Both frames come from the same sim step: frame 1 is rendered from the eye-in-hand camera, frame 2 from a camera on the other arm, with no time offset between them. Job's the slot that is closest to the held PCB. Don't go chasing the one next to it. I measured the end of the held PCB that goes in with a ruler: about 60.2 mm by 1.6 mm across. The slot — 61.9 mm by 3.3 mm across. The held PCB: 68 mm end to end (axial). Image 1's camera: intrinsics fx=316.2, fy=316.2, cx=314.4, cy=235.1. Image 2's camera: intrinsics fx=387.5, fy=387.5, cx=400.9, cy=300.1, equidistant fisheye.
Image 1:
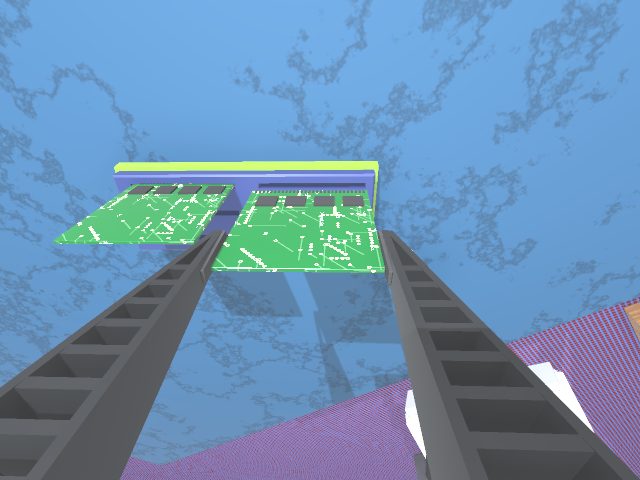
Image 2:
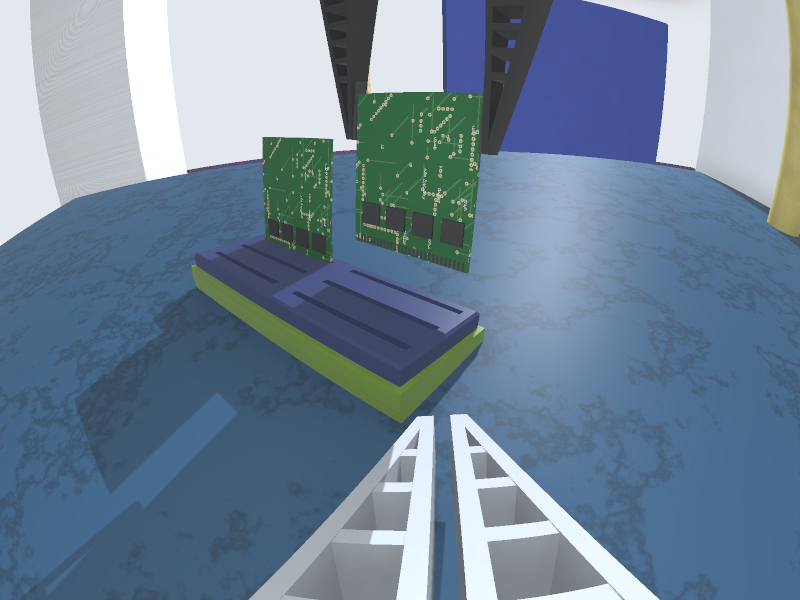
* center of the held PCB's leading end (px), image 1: x=309, y=191
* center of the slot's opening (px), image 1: x=311, y=185
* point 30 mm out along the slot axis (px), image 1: x=309, y=208
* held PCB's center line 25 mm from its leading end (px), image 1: x=306, y=213
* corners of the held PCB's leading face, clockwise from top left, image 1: x=254, y=190, x=365, y=190, x=365, y=192, x=255, y=192
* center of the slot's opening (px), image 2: x=401, y=289
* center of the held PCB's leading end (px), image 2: x=406, y=254
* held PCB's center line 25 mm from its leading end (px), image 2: x=409, y=197
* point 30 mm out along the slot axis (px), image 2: x=405, y=223
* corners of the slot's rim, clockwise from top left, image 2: x=348, y=271, x=353, y=269, x=463, y=311, x=459, y=314
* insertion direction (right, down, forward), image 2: [-0.06, 0.90, 0.44]
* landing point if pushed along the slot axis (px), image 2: x=404, y=287
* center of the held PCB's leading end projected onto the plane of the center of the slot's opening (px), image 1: x=311, y=180

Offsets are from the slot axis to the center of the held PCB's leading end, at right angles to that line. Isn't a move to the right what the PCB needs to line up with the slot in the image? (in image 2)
No

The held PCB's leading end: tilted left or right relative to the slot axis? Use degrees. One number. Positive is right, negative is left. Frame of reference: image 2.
1

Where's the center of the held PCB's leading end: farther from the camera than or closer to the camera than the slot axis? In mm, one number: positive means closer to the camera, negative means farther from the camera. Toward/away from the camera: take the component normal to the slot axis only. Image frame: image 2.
-2.6
